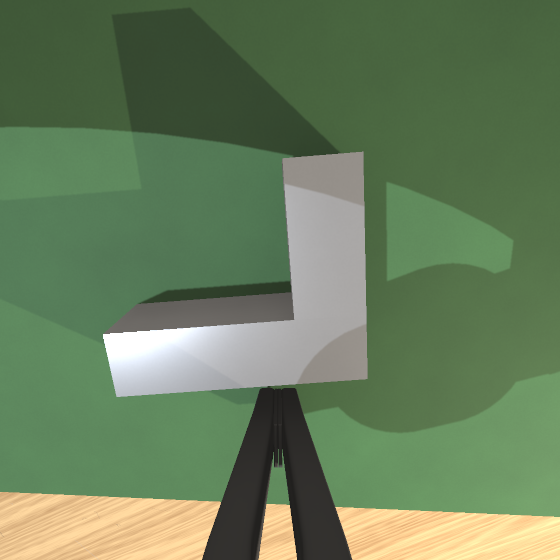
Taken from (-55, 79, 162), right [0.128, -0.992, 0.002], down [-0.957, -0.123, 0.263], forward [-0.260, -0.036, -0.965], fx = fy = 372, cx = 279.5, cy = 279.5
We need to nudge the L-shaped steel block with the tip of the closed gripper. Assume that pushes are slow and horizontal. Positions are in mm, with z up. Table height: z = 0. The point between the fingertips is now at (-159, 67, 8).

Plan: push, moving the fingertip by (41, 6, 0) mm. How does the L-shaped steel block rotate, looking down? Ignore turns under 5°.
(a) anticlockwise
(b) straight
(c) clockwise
b

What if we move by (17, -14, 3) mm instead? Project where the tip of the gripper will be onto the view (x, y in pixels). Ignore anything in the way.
(312, 380)

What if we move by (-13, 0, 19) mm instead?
(274, 461)

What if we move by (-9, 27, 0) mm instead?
(220, 418)
